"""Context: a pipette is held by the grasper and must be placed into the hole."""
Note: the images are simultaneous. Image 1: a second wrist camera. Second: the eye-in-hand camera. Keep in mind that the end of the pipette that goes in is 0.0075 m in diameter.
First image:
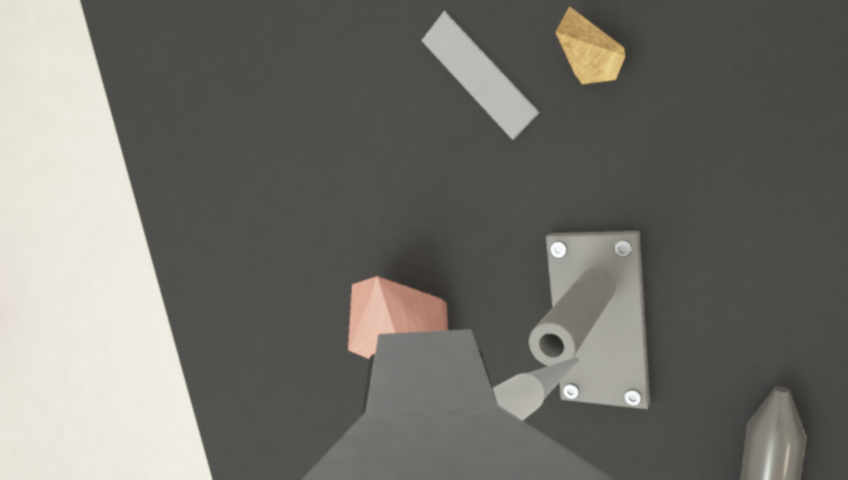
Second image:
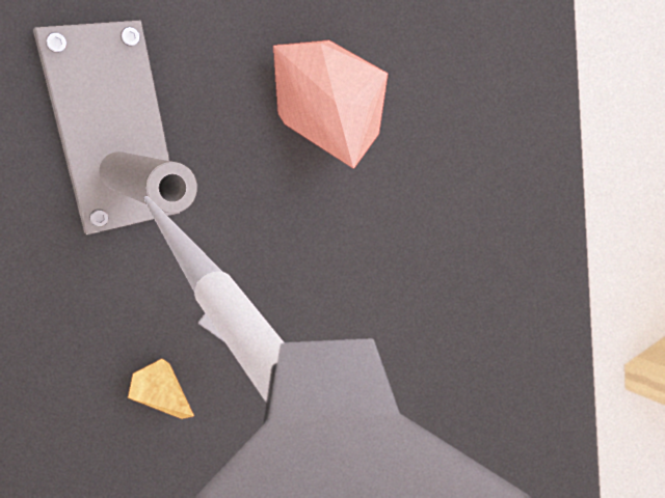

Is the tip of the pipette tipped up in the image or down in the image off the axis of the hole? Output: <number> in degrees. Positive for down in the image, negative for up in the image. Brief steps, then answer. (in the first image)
Tip at (576, 359)
50 mm back along its center line: (527, 391)
If it were straight, that would be at (521, 447)
The difference has a component of 52.4 px up in the image
At about 3.98 px/mm, that's 52.4 / 3.98 = 13.2 mm
Its tail end leans asin(13.2 / 50) = 15° that way, so its tip points down in the image
So: 15
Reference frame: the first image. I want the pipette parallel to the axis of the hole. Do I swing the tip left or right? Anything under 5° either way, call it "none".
none
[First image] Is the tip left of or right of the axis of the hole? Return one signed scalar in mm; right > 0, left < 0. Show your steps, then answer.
Tip at (576, 359), hole at (551, 345)
Gap along the axis ≈ 9.1 mm
Pushed straight in, it lands at (583, 347)
Its miss has a component of 32.7 px right
Scale that way ≈ 3.21 px/mm
Offset = 32.7 / 3.21 = 10.2 mm
So: 10.2
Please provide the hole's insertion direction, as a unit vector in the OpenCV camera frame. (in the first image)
[0.46, -0.22, 0.86]
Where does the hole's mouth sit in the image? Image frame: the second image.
(172, 188)
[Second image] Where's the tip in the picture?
(146, 198)
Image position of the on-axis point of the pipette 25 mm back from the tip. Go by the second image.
(174, 236)
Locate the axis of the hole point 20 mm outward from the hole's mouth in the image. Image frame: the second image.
(195, 195)
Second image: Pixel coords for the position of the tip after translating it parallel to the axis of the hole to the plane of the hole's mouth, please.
(137, 195)
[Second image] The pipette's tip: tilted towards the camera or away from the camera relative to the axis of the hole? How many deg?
6° towards
